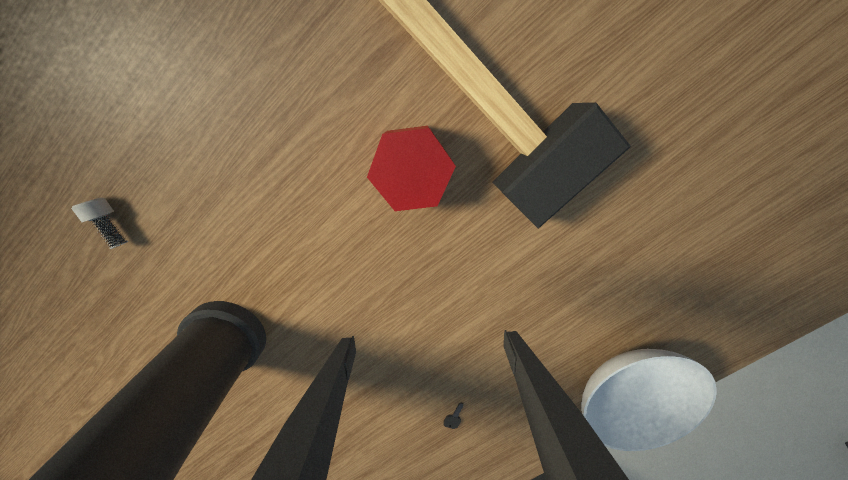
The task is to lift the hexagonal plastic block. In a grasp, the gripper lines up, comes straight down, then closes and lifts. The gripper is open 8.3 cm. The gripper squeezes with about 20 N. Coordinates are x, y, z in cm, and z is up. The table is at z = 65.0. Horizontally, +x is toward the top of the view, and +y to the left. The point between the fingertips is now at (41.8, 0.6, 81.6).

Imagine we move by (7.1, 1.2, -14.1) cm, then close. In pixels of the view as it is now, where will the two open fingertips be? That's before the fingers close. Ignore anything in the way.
(365, 170) and (459, 167)

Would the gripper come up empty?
No.
